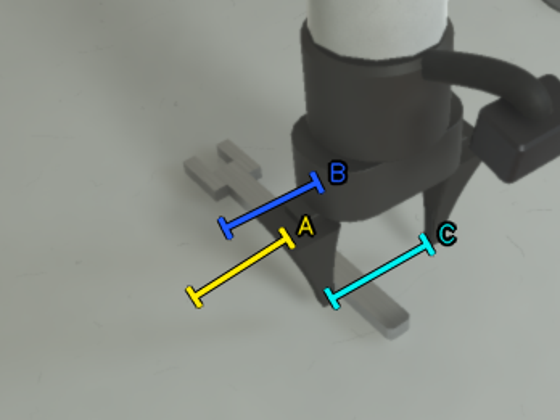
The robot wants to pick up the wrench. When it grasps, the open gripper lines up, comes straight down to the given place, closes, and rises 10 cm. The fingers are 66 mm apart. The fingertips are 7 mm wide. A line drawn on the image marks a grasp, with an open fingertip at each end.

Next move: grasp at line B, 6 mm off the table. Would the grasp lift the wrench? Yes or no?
Yes
